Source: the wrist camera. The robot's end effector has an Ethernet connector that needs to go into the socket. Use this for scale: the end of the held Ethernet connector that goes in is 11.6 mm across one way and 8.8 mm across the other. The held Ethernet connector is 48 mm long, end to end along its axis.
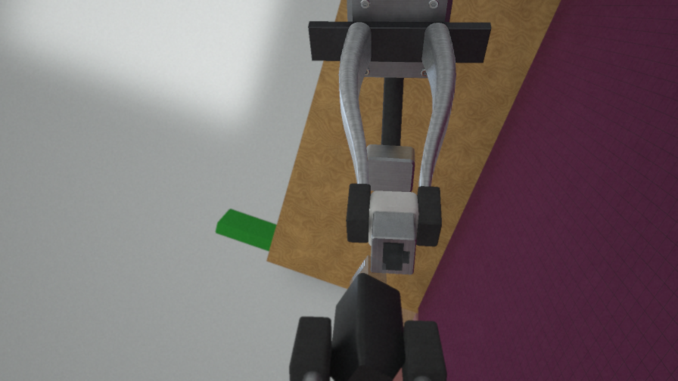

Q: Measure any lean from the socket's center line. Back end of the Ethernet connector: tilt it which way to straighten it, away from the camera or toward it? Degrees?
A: Away from the camera, 7°

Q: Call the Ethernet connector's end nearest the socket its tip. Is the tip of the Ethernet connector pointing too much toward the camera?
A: No

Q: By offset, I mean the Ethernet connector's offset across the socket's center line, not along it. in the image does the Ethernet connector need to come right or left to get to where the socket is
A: right

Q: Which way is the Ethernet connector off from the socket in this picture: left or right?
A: left

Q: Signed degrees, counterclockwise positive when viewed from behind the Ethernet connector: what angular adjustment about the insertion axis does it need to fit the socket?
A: +29

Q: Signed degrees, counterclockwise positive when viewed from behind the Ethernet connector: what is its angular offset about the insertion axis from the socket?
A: -29

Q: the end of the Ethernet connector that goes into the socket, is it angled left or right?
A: left
